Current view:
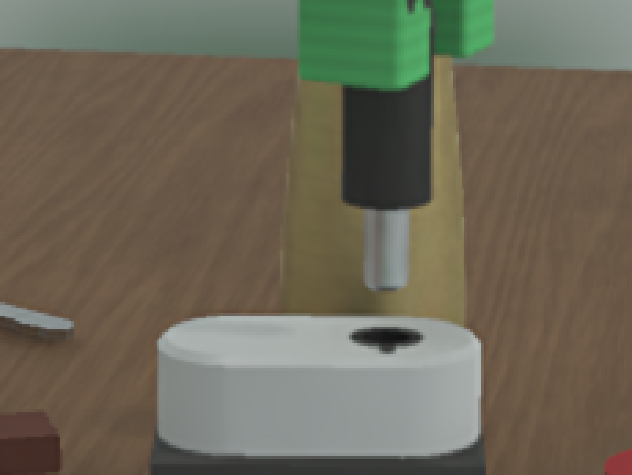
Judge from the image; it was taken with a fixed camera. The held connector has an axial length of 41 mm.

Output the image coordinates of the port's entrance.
(386,337)

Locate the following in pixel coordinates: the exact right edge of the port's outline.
(411,337)

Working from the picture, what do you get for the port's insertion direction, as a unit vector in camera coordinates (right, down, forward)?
[-0.01, 0.96, 0.28]

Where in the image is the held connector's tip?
(385,287)

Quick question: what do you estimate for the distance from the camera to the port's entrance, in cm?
39.6 cm

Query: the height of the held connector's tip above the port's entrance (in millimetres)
6.4 mm

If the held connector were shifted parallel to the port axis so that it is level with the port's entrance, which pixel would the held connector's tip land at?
(385,338)

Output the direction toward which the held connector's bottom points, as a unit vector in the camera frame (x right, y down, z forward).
[-0.01, 0.96, 0.28]

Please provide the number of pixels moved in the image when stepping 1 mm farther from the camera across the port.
2.3
